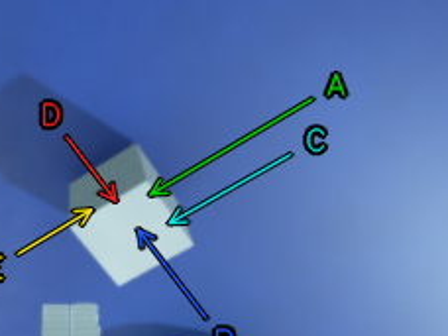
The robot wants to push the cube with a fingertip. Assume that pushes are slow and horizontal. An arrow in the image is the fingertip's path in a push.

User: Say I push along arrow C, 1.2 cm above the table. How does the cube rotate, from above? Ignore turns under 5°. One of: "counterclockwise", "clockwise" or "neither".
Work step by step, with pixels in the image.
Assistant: The push goes from (290, 154) to (169, 223).
In the image, it goes mostly left.
The center of mass is at (127, 213).
The push's line passes below the center of mass.
Pushing left, below the center of mass, turns it clockwise.
Answer: clockwise
